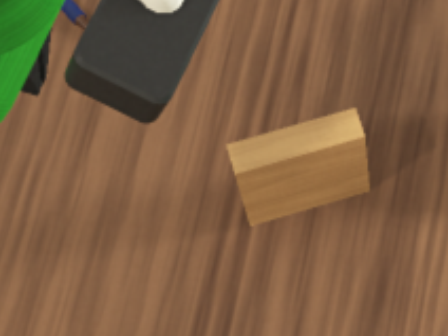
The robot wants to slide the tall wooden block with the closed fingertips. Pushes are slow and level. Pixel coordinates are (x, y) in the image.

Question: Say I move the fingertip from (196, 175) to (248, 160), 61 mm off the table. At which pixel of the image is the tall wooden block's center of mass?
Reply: (301, 168)

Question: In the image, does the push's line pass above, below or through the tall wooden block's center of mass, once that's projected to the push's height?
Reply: Through it

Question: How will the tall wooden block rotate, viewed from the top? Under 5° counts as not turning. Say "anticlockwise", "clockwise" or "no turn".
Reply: no turn
